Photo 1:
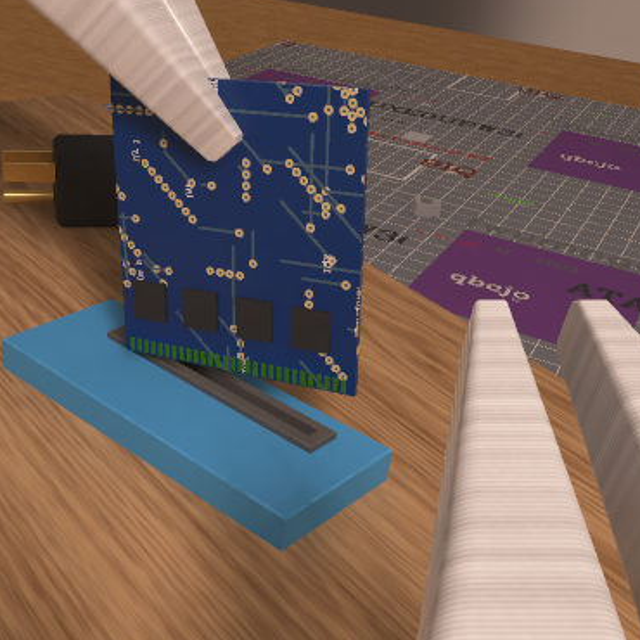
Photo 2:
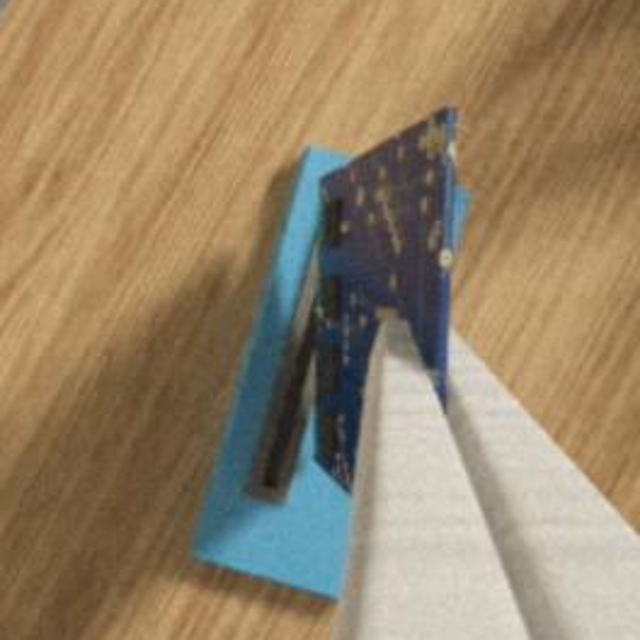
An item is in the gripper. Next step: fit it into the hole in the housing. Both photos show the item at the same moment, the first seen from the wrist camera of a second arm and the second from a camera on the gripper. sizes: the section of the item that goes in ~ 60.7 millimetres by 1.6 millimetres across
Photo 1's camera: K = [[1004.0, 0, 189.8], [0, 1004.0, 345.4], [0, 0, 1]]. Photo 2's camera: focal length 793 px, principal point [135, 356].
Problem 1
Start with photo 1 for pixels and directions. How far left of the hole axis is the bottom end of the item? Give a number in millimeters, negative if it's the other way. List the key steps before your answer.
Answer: Leading end at [235, 371], hole at [214, 377]
Gap along the axis ≈ 4.9 mm
Pushed straight in, it lands at [233, 388]
Its miss has a component of 20.4 px right
Scale that way ≈ 4.08 px/mm
Offset = 20.4 / 4.08 = 5.0 mm
So: -5.0
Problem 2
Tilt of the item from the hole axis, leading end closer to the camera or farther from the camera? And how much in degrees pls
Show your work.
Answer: If it were straight, the item would be seen about 60° from end-on
It's seen about 64° from end-on
Its rear end leans 64 - 60 = 4° farther from the camera, so its leading end points closer to the camera
So: Closer, 4°
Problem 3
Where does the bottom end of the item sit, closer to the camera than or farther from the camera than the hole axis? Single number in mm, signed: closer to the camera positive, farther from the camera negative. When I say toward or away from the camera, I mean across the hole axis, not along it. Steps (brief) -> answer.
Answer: Photo 1: leading end at [235, 371], hole at [214, 377]
Photo 2: leading end at [319, 321], hole at [306, 351]
Let g be the gap along the axis, d the offset away from photo 1's camera, and s the offset to the right in photo 1
s ≈ 5.0 mm
In photo 1 it looks 2.1 mm out along the axis: 0.86 g + 0.51 d - 0.01 s = 2.1
In photo 2 it looks 3.8 mm out along the axis: 0.23 g - 0.94 d - 0.24 s = 3.8
Solving: g = 4.9 mm, d = -4.1 mm
So: +4.1
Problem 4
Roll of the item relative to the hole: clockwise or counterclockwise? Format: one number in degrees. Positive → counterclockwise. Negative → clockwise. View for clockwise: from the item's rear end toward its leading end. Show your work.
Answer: Across its leading end, its midline runs from [131, 349] to [351, 395]
Matched to the hole, that would run from [151, 338] to [334, 409]
So it's rolled about 16° counterclockwise
So: +16
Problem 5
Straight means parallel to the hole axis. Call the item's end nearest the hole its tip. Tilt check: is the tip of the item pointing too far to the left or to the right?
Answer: right
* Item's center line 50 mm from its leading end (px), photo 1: [233, 167]
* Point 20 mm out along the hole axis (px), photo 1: [221, 305]
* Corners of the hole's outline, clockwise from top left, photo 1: [124, 331], [133, 328], [318, 430], [308, 435]
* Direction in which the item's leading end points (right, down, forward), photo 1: [0.03, 0.91, 0.42]
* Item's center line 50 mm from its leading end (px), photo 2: [395, 337]
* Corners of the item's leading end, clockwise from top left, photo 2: [318, 182], [326, 182], [320, 455], [313, 455]
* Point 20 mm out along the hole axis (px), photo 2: [330, 347]
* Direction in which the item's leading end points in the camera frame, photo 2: [0.00, -0.09, 1.00]
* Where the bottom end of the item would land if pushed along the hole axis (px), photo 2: [313, 323]
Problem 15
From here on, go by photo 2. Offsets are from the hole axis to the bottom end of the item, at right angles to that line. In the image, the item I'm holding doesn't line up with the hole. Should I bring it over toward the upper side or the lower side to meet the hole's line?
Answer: lower
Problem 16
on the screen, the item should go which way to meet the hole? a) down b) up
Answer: a
